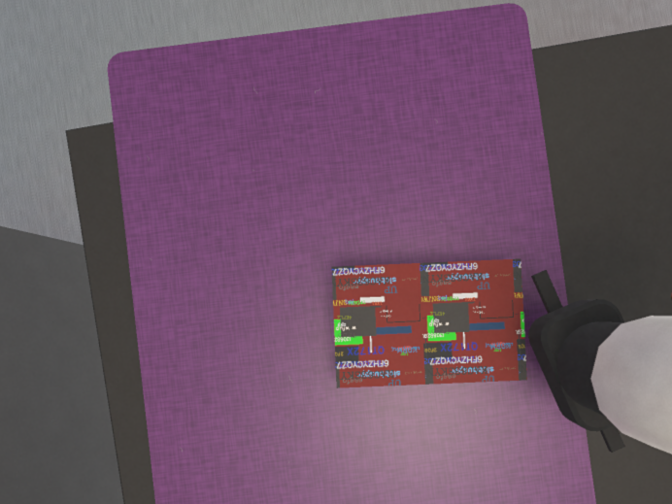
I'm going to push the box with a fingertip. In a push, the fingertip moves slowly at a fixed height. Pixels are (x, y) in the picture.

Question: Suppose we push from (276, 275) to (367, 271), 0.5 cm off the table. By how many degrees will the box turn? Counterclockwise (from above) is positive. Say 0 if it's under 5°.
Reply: -10
